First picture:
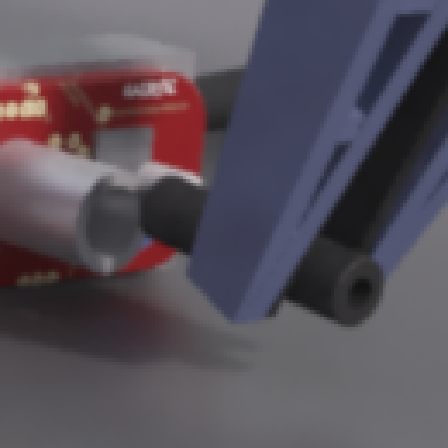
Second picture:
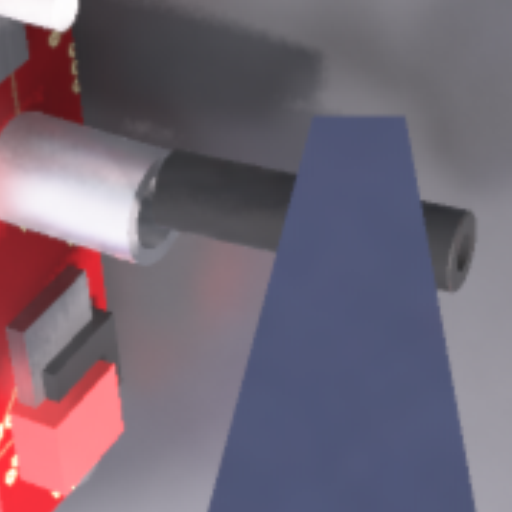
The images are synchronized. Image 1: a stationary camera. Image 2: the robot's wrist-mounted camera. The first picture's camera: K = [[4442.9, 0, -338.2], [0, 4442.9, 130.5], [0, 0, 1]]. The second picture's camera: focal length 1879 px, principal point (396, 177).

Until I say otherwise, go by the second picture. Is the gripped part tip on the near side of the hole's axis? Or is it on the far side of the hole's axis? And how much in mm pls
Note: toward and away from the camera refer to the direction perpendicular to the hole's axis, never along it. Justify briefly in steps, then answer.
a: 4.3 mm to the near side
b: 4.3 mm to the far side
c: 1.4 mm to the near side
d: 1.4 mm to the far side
The second picture: tip at (170, 188), hole at (159, 209)
The first picture: tip at (164, 207), hole at (113, 222)
Let g be the gap along the axis, d the offset away from the second picture's camera, and s the offset downward in the second picture
s ≈ -2.1 mm
In the second picture it looks 0.4 mm out along the axis: 0.89 g + 0.46 d = 0.4
In the first picture it looks -3.0 mm across the axis (down is positive): 0.91 d - 0.42 s = -3.0
Solving: g = 2.7 mm, d = -4.3 mm
Answer: a

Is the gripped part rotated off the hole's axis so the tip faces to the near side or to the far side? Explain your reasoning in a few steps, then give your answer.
Tip at (170, 188)
20 mm back along its center line: (382, 234)
If it were straight, that would be at (373, 249)
The difference has a component of 5.4 px to the far side
At about 4.21 px/mm, that's 5.4 / 4.21 = 1.3 mm
Its rear end leans asin(1.3 / 20) = 4° that way, so its tip points to the near side
Answer: Near side

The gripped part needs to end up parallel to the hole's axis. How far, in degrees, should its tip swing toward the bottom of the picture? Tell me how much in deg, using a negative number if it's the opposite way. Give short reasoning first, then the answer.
Tip at (170, 188)
20 mm back along its center line: (382, 234)
If it were straight, that would be at (373, 249)
The difference has a component of 17.0 px toward the top of the picture
At about 11.73 px/mm, that's 17.0 / 11.73 = 1.4 mm
Its rear end leans asin(1.4 / 20) = 4° that way, so its tip points toward the bottom of the picture
Answer: -4

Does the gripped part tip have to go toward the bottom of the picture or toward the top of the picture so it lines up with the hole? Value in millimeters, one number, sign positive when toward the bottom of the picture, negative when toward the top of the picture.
2.1
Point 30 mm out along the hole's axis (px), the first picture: (328, 290)
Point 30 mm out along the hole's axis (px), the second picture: (460, 301)
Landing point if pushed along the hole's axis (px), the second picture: (145, 180)
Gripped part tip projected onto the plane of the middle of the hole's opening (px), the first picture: (146, 201)

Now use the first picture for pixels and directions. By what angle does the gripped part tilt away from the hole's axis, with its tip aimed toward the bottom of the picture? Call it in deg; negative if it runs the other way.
-5
